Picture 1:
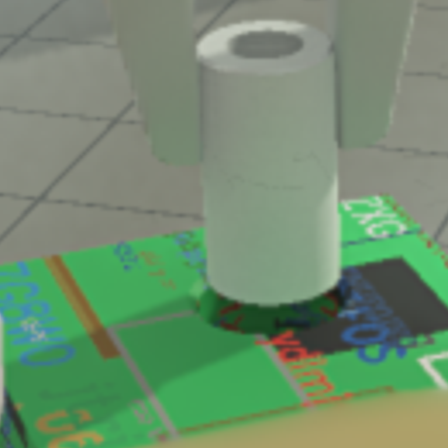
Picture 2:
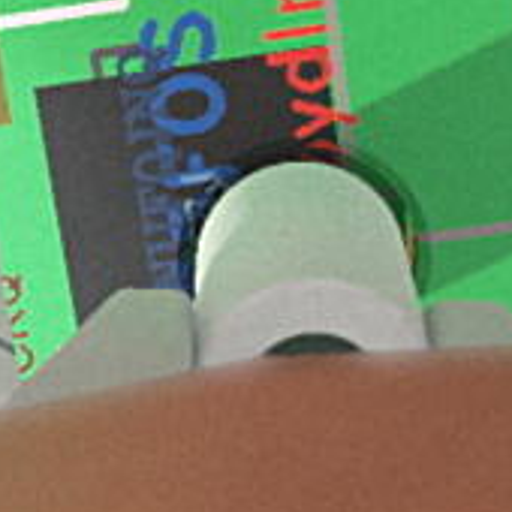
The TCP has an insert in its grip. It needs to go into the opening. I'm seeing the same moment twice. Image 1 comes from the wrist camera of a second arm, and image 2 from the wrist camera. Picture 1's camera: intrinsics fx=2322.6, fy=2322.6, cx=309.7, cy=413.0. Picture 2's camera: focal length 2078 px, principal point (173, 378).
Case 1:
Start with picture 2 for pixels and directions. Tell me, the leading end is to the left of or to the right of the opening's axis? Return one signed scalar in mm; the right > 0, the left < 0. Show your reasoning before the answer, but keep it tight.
Leading end at (300, 262), opening at (304, 261)
Gap along the axis ≈ 2.9 mm
Pushed straight in, it lands at (299, 249)
Its miss has a component of 3.7 px to the left
Scale that way ≈ 14.55 px/mm
Offset = 3.7 / 14.55 = 0.3 mm
Answer: -0.3
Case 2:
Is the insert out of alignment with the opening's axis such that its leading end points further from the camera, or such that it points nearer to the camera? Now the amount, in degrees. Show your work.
Leading end at (300, 262)
10 mm back along its center line: (305, 309)
If it were straight, that would be at (305, 309)
The difference has a component of 0.1 px nearer to the camera
At about 15.03 px/mm, that's 0.1 / 15.03 = 0.0 mm
Its rear end leans asin(0.0 / 10) = 0° that way
Answer: 0 degrees
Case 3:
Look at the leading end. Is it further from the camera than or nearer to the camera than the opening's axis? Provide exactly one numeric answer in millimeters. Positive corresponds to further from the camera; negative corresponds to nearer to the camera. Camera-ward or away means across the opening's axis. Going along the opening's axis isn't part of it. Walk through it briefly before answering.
Picture 2: leading end at (300, 262), opening at (304, 261)
Picture 1: leading end at (273, 273), opening at (270, 295)
Let g be the gap along the axis, d the offset away from picture 2's camera, and s the offset to the right in picture 2
s ≈ -0.3 mm
In picture 2 it looks 0.1 mm out along the axis: 0.3 g + 0.95 d = 0.1
In picture 1 it looks 2.3 mm out along the axis: 0.89 g + 0.44 d - 0.13 s = 2.3
Solving: g = 2.9 mm, d = -0.8 mm
Answer: -0.8
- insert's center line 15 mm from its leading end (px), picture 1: (268, 142)
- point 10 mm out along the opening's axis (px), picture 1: (266, 210)
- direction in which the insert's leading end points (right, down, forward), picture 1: [0.03, 0.86, 0.50]
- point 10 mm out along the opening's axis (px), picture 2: (309, 307)
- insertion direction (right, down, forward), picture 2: [0.02, -0.35, 0.94]
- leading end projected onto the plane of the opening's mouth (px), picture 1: (274, 298)
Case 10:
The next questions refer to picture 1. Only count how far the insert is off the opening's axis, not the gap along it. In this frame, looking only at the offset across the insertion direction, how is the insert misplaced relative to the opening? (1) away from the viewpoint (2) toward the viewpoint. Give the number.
2
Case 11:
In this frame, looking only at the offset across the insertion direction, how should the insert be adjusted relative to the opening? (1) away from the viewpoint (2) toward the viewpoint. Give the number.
1
